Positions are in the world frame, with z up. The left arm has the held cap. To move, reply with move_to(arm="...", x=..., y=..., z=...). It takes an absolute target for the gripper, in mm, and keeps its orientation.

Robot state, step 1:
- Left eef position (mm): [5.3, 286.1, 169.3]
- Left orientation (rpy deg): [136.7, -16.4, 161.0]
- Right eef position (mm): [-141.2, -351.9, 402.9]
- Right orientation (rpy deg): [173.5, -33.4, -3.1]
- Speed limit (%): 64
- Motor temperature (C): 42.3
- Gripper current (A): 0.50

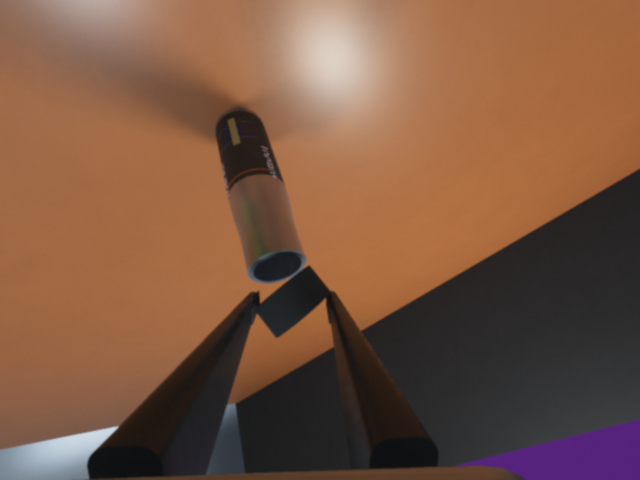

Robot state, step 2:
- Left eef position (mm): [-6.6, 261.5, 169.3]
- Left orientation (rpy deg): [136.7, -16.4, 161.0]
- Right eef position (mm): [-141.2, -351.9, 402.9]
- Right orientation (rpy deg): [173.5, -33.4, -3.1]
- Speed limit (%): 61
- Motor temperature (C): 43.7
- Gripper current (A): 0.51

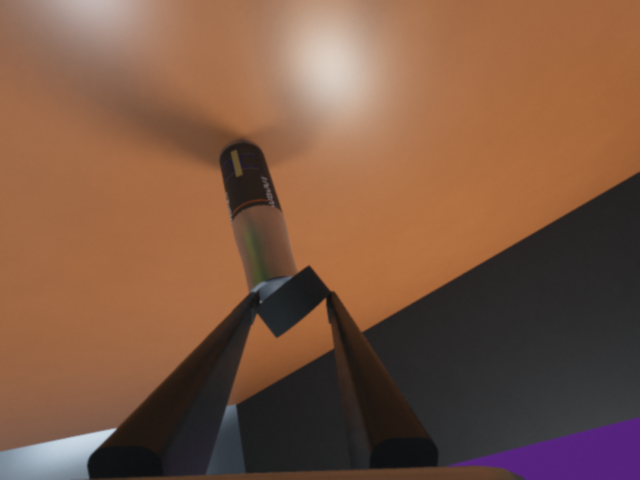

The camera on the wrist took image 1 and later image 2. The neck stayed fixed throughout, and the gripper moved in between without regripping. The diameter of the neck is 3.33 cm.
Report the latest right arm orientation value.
[173.5, -33.4, -3.1]
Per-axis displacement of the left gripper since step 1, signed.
[-11.9, -24.6, 0.0]
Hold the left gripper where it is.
move_to(arm="left", x=-6.6, y=261.5, z=169.3)
